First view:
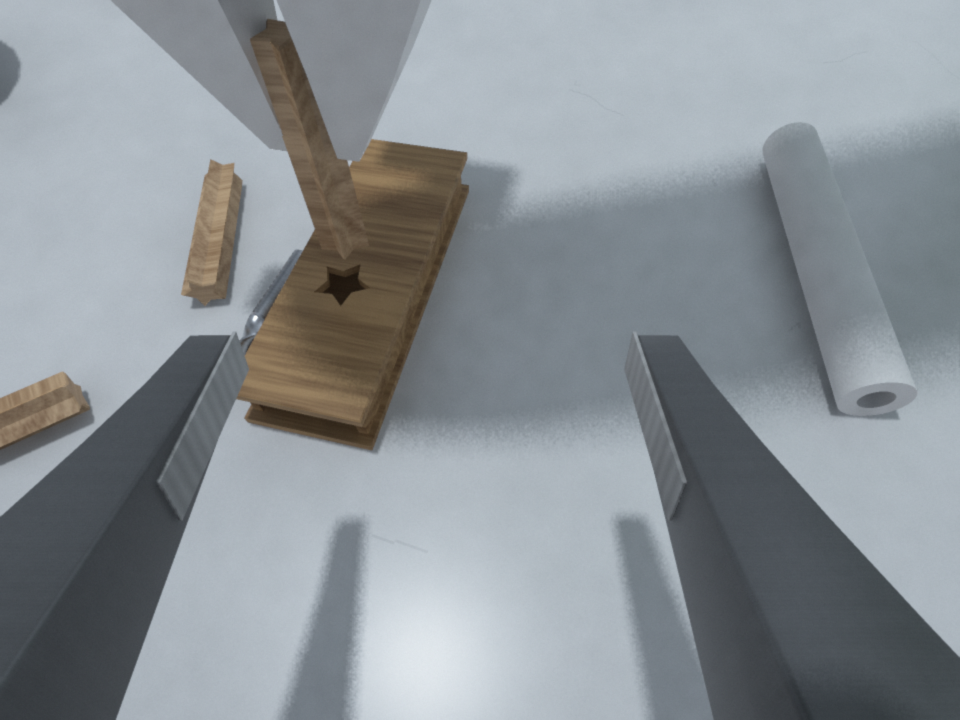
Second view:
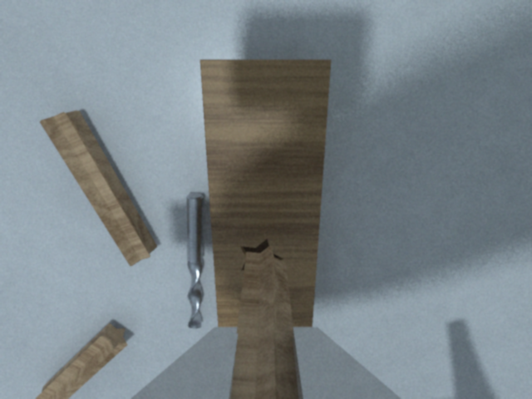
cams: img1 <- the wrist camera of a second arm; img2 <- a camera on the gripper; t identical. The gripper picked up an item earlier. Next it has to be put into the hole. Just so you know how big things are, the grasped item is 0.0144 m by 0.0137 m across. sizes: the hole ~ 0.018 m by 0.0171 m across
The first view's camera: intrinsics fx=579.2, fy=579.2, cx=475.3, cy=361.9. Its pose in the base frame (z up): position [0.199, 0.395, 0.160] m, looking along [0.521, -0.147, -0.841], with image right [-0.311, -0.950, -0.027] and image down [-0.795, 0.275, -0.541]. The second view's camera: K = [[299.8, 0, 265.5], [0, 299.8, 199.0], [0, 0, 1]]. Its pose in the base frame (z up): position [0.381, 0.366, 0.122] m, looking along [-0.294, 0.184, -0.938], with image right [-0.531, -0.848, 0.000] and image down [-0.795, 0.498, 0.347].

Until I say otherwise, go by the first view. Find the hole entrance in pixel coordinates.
(342, 283)

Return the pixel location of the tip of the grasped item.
(346, 243)

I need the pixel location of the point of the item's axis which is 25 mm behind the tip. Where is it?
(326, 177)

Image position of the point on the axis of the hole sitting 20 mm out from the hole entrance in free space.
(327, 238)

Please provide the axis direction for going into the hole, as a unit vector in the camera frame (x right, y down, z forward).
[0.03, 0.54, 0.84]

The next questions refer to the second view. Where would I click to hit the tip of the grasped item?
(264, 262)

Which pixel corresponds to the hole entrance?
(259, 258)

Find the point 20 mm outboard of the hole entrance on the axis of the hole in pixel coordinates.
(258, 290)

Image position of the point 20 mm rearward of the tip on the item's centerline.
(263, 300)

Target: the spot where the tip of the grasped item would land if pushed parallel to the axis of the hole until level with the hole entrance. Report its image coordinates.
(264, 245)

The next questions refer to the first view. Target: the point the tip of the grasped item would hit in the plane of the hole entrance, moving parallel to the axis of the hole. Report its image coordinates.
(354, 270)

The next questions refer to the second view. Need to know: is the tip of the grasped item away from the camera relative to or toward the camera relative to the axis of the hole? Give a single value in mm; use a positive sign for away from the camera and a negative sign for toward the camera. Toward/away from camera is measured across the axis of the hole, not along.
-6.1

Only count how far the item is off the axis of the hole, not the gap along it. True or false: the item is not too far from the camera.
True

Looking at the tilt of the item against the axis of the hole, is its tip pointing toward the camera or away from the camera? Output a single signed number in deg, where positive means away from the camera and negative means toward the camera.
0

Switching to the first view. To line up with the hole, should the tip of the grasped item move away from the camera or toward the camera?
Toward

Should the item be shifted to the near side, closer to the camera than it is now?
Yes
